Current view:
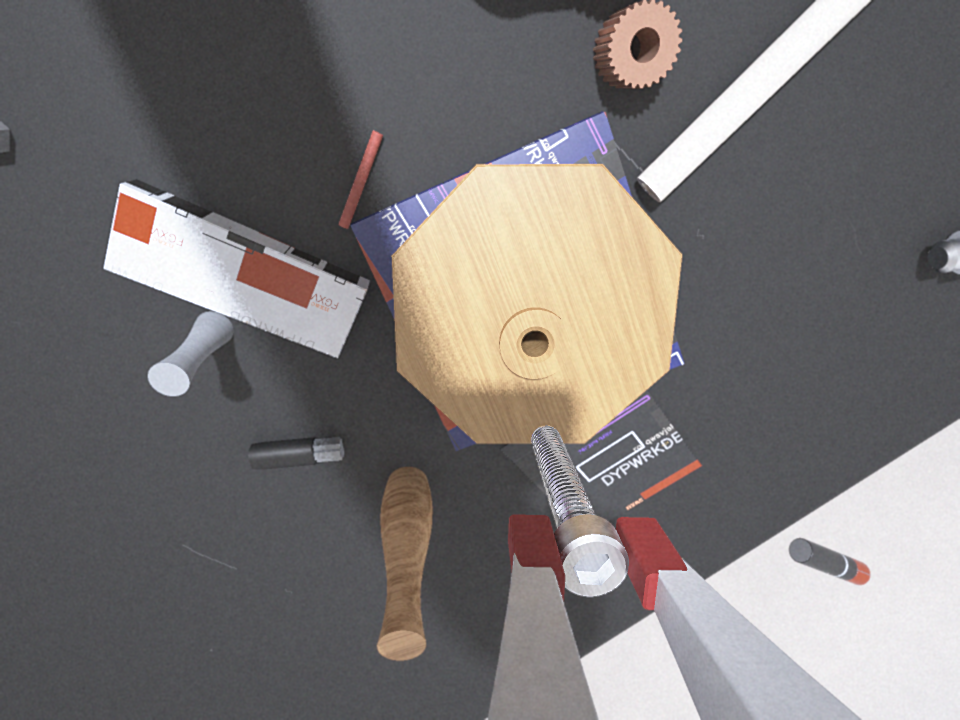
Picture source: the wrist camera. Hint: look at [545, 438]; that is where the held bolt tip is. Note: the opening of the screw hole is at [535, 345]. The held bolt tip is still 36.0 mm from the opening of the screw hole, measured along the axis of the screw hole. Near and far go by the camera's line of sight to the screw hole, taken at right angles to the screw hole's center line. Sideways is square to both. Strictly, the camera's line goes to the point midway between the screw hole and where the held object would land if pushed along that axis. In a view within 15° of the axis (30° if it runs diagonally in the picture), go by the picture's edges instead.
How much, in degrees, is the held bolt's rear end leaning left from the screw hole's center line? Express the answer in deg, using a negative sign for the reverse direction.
-1
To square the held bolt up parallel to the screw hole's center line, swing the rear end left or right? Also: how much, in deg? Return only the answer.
left, 1°
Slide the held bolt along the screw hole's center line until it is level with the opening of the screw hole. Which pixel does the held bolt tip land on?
[533, 400]
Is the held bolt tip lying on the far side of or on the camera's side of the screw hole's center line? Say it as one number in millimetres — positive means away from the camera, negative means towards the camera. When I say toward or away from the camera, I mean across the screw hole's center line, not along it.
21.5
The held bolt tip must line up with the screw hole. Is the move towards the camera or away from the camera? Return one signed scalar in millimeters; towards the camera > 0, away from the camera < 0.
21.5
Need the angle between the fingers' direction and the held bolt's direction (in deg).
2°
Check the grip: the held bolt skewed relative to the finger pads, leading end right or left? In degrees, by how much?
left, 1°
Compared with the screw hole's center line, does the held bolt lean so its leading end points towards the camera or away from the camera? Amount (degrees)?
0°
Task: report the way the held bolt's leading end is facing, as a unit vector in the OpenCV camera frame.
[-0.01, -0.28, 0.96]
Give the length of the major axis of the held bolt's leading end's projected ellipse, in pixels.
29 px
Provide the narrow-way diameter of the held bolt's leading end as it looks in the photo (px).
26 px
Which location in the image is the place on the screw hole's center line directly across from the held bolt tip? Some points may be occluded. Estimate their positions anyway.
[548, 371]
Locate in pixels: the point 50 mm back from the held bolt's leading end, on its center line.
[577, 525]
